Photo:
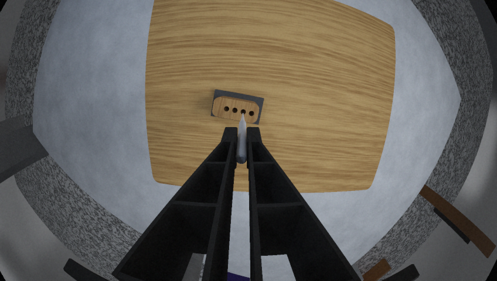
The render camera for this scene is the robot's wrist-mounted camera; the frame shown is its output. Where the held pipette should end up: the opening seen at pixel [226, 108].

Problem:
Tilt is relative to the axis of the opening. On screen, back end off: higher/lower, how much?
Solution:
Lower, 7°

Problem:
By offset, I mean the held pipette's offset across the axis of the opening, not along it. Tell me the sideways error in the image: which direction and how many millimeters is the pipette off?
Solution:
Right, 20.6 mm

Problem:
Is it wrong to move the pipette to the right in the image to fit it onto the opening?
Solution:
Yes

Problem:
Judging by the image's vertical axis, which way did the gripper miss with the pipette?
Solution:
Down

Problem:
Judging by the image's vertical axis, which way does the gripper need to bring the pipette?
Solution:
Up

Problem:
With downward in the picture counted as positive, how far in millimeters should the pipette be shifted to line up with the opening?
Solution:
-4.6 mm
